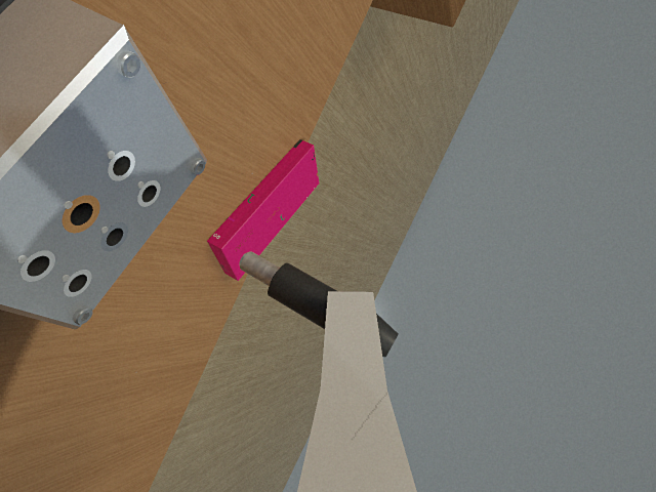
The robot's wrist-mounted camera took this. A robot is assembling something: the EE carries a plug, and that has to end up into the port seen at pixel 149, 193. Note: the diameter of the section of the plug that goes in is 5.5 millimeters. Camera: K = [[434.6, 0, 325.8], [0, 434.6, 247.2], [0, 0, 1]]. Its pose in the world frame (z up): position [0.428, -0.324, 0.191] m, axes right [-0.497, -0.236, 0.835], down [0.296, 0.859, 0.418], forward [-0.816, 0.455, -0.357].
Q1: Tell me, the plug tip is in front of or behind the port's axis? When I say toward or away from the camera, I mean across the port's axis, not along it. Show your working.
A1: Tip at (243, 259), port at (149, 193)
Gap along the axis ≈ 40.3 mm
Pushed straight in, it lands at (129, 191)
Its miss has a component of 18.0 px toward the viewer
Scale that way ≈ 2.24 px/mm
Offset = 18.0 / 2.24 = 8.0 mm
Answer: In front
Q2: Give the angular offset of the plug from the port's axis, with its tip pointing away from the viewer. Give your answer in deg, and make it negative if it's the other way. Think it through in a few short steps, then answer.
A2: If it were straight, the plug would be seen about 68° from end-on
It's seen about 68° from end-on
Its tail end leans 68 - 68 = 0°
Answer: 0
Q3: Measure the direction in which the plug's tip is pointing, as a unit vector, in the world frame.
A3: [0.09, -0.09, -0.99]
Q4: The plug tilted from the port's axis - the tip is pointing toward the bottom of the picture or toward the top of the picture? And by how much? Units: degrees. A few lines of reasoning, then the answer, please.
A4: Tip at (243, 259)
30 mm back along its center line: (342, 316)
If it were straight, that would be at (342, 317)
The difference has a component of 0.4 px toward the top of the picture
At about 4.11 px/mm, that's 0.4 / 4.11 = 0.1 mm
Its tail end leans asin(0.1 / 30) = 0° that way
Answer: 0°
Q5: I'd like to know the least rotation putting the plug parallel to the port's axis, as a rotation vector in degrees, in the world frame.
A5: [0, 0, 0]
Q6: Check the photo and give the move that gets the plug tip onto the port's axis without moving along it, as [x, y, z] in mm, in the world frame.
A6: [-7.9, 2.7, -1.0]
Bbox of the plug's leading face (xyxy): [239, 252, 248, 265]
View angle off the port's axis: 54°
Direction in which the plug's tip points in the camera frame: [-0.85, -0.46, 0.24]
